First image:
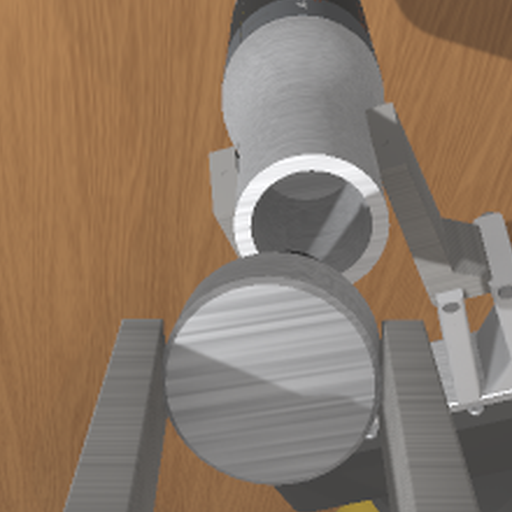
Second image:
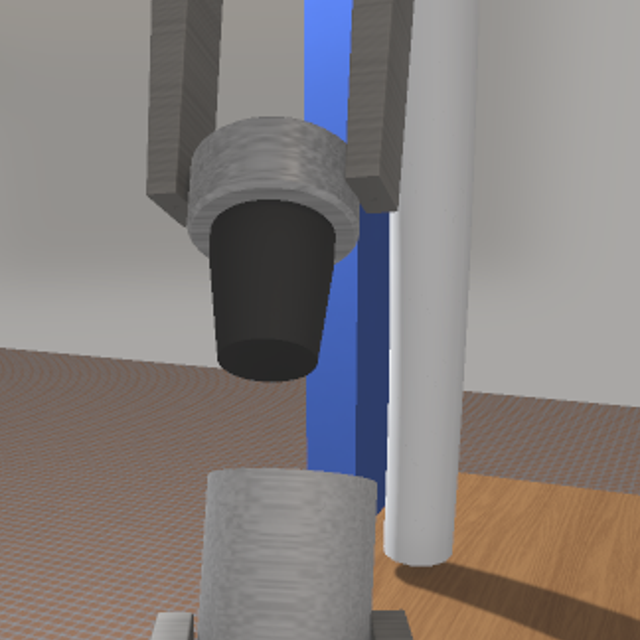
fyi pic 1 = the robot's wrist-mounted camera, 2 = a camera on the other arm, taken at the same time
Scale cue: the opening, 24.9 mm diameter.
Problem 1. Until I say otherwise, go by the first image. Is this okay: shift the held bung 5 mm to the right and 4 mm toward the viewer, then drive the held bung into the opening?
Not yet. Swing the held bung's tail end 4° to the right and 11° away from the viewer, pivoting on its tip. Then make that move, and guide it straight in.
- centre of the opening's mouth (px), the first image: (311, 226)
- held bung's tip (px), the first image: (289, 298)
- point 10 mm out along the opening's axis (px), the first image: (313, 248)
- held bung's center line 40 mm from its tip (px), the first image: (270, 379)
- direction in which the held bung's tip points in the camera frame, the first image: [0.07, -0.22, 0.97]
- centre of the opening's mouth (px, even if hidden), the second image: (292, 479)
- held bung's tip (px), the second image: (267, 361)
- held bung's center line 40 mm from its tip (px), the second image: (275, 179)
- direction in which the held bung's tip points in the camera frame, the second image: [-0.03, 0.95, -0.32]
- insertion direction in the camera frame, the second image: [-0.06, 0.99, -0.12]
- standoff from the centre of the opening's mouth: 22 mm
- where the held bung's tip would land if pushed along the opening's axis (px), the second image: (260, 476)
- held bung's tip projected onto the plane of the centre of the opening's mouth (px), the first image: (288, 247)
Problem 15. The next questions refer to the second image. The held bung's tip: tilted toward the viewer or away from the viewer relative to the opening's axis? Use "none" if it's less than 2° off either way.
toward
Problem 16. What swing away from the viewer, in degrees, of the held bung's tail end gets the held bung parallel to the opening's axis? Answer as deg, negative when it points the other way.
-12
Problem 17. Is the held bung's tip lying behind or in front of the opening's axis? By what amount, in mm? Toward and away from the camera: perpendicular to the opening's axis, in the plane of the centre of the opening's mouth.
in front, 3 mm
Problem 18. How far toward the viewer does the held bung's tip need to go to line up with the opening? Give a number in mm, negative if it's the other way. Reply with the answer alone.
-3
